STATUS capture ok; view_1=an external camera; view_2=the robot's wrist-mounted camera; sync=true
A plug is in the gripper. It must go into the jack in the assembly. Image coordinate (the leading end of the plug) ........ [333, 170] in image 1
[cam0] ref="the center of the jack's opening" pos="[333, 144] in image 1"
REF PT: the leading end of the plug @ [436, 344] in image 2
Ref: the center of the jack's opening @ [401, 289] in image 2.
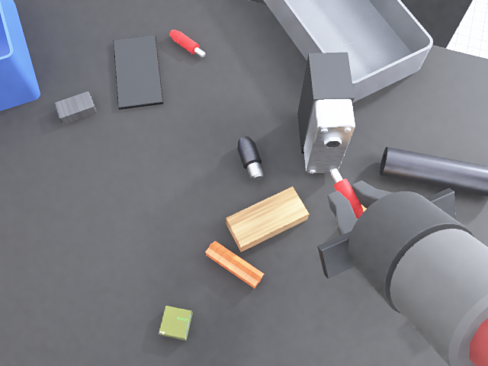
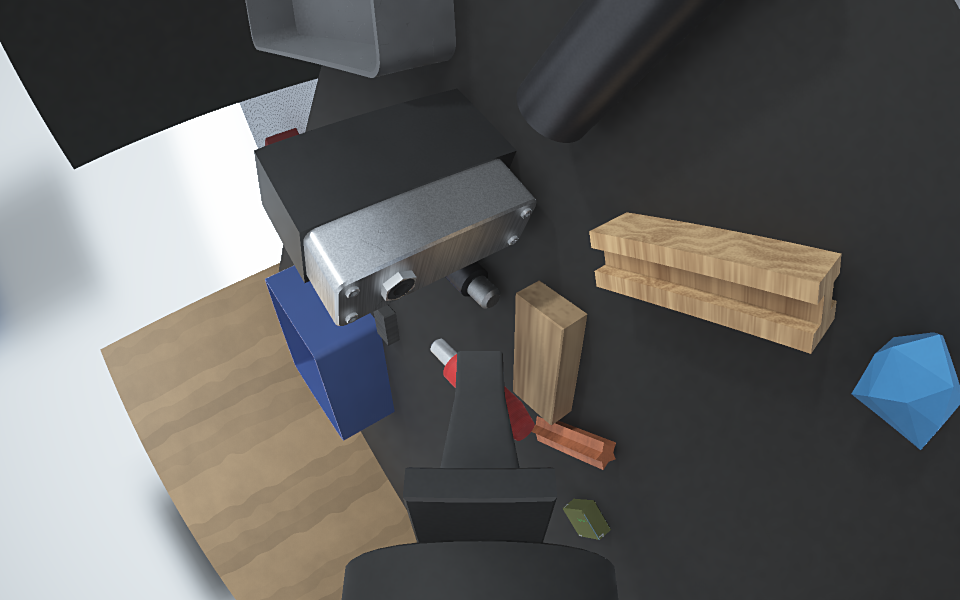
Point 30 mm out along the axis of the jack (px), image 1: [337, 180]
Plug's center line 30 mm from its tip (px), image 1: [352, 205]
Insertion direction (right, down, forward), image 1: [-0.04, -0.92, 0.40]
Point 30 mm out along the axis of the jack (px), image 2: [452, 363]
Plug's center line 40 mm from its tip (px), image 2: [521, 427]
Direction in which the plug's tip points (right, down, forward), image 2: [-0.63, -0.53, 0.57]
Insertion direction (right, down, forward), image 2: [-0.57, -0.77, 0.29]
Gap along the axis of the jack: 21.4 mm
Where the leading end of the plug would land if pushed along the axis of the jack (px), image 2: [400, 292]
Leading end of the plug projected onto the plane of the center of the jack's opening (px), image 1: [330, 144]

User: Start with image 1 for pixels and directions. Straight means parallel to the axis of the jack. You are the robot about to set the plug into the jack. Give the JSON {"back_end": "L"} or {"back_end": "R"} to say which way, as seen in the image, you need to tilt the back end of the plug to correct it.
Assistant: {"back_end": "L"}

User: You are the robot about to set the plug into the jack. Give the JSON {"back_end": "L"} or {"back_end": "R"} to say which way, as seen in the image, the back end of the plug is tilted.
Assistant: {"back_end": "R"}

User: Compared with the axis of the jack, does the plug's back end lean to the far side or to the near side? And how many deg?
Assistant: Far side, 5°

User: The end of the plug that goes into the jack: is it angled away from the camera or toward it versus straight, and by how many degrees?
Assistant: Toward the camera, 5°
